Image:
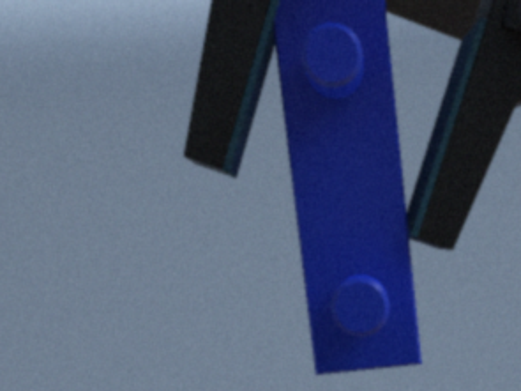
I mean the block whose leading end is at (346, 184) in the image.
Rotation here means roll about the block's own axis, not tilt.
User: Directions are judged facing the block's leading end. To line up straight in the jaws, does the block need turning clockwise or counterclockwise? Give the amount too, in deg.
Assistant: 24° clockwise

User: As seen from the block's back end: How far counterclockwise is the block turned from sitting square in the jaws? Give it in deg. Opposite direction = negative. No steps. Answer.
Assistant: -24

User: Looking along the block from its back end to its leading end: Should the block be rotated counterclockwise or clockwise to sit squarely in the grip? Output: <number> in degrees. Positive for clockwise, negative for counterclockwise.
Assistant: -24
